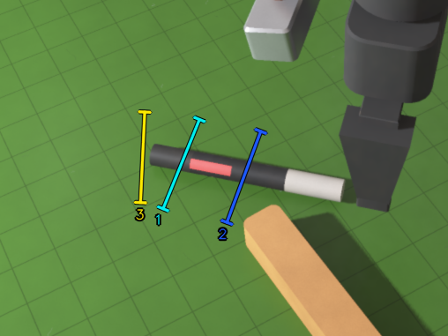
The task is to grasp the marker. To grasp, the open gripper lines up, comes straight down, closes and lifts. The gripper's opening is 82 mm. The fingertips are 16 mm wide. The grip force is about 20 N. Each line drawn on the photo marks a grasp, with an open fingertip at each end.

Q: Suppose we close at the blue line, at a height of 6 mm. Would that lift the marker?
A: Yes.
